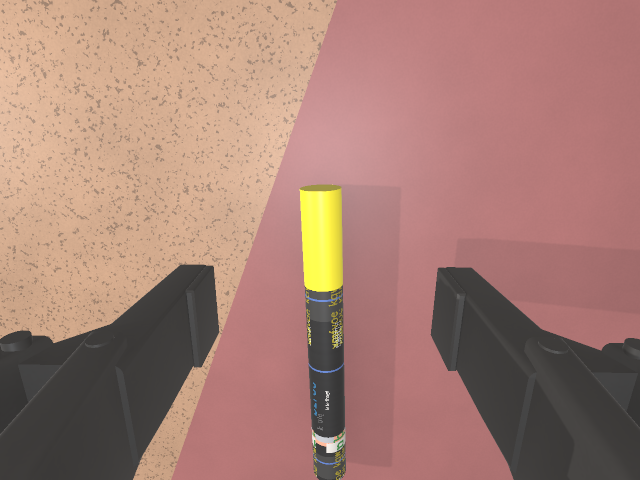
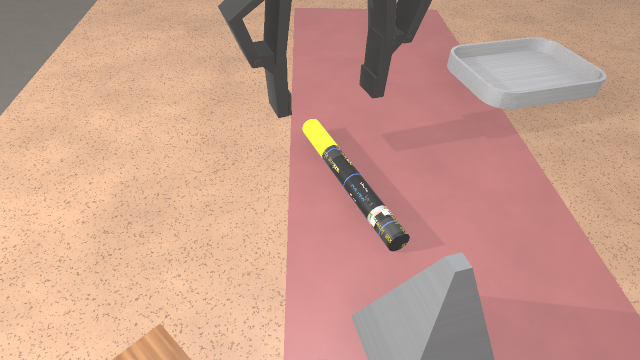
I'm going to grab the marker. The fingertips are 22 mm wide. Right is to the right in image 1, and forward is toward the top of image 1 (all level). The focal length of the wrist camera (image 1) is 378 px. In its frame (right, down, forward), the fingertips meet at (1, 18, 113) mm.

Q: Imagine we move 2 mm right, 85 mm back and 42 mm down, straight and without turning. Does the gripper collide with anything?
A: No.

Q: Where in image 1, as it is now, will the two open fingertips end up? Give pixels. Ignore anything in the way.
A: (260, 422) and (397, 425)

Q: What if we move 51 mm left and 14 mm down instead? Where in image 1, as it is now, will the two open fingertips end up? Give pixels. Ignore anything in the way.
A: (79, 279) and (270, 281)

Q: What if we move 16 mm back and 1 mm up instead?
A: (220, 348) and (429, 351)

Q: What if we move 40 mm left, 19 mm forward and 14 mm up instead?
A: (37, 253) and (294, 255)

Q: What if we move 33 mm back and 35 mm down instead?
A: (246, 334) and (403, 336)

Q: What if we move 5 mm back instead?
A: (218, 315) and (432, 318)

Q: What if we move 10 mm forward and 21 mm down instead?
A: (231, 246) and (419, 248)

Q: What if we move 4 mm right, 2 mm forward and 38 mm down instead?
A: (253, 251) and (418, 253)
